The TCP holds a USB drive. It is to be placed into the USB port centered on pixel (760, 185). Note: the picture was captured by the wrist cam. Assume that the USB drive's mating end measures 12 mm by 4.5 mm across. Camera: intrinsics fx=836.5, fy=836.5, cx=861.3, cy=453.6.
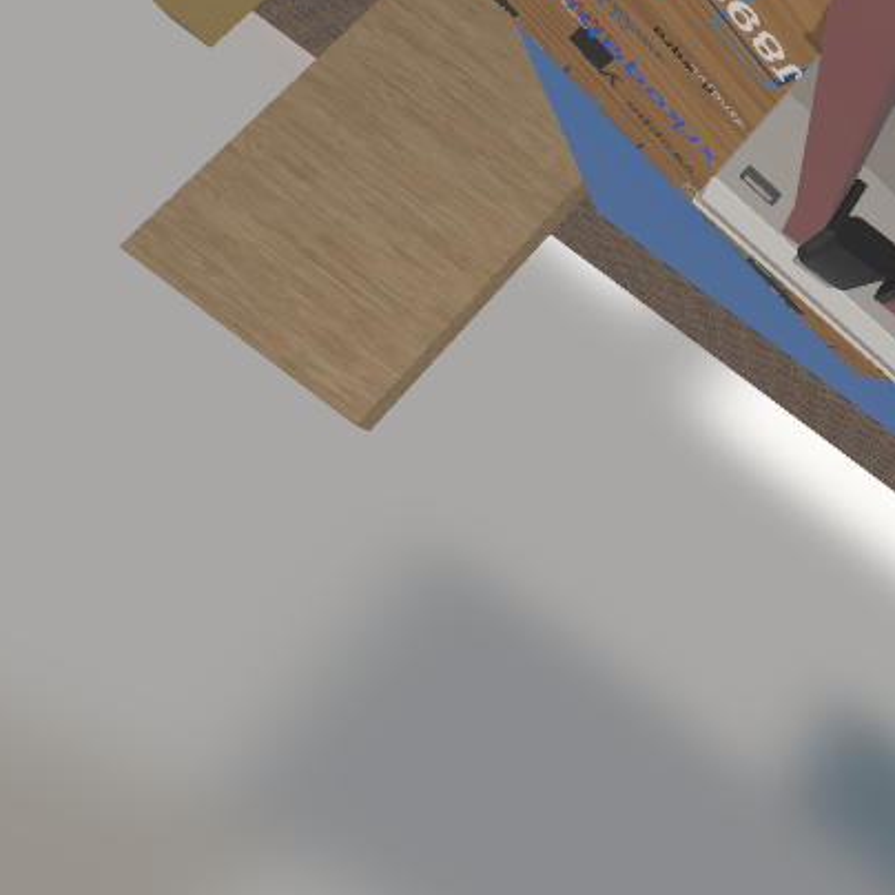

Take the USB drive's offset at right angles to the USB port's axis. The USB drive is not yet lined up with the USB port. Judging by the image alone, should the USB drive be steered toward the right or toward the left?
Toward the left
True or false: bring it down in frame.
False
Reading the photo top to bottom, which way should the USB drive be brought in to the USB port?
Toward the top
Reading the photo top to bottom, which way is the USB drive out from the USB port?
Toward the bottom
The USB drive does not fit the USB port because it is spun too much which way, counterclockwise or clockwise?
counterclockwise
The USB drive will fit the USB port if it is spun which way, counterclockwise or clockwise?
clockwise
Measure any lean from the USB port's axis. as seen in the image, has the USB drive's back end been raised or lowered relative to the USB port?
it's been lowered.
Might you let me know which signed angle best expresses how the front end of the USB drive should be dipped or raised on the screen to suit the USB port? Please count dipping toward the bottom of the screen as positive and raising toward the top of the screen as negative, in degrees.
+5.9°
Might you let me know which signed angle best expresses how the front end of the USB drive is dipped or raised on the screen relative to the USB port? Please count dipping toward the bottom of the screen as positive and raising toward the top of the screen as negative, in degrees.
-5.9°
